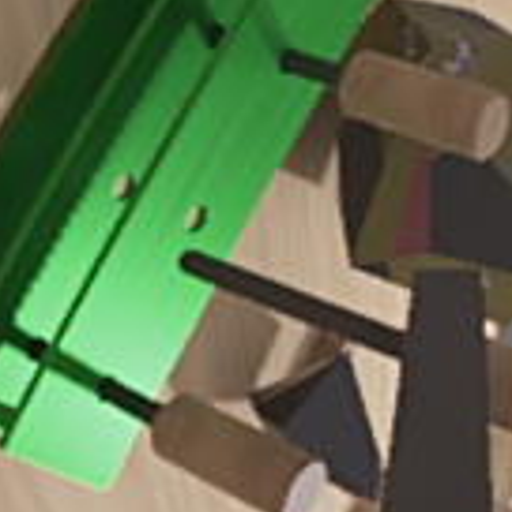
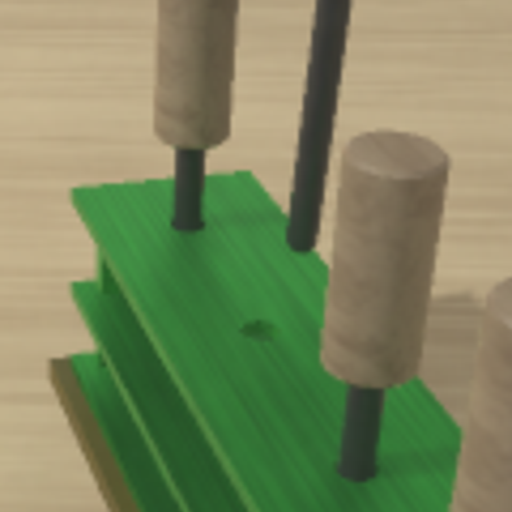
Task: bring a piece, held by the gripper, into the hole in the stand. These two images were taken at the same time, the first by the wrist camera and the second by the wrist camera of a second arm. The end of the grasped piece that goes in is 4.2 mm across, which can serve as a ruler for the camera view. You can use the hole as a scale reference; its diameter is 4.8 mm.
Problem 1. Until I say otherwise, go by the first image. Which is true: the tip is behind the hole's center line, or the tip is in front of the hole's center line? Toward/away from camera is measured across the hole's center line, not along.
In front
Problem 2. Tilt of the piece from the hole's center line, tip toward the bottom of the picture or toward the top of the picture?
Down
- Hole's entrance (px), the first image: [197, 219]
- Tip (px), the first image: [180, 257]
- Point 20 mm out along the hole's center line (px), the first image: [301, 263]
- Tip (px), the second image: [300, 251]
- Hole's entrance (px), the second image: [261, 331]
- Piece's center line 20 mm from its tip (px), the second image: [319, 106]
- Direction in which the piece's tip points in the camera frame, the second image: [-0.10, 0.84, 0.53]
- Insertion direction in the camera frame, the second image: [-0.07, 0.85, 0.52]
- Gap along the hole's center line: 6.2 mm
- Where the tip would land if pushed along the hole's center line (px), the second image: [296, 294]
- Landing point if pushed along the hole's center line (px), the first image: [149, 243]
